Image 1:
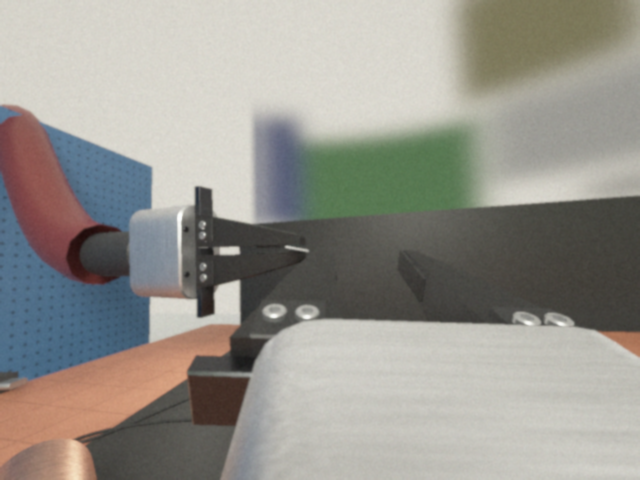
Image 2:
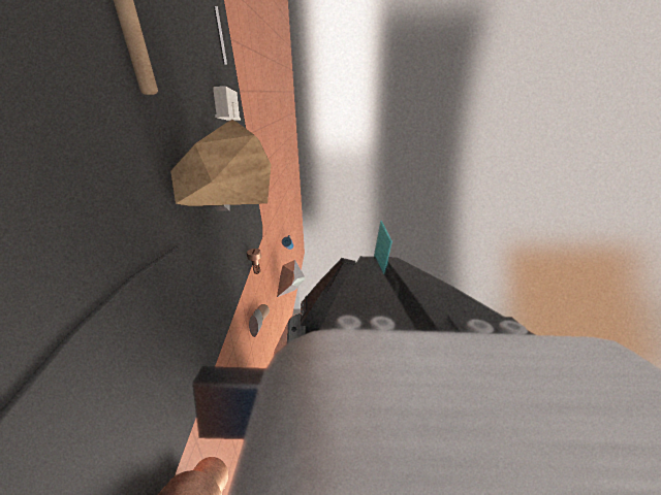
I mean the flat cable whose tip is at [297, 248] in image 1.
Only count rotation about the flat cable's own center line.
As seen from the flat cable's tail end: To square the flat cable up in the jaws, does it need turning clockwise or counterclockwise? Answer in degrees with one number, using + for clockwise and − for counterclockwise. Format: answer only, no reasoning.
12
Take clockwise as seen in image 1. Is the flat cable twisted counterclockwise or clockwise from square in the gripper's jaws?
clockwise
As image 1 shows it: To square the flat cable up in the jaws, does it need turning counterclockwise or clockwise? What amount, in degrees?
counterclockwise, 12°
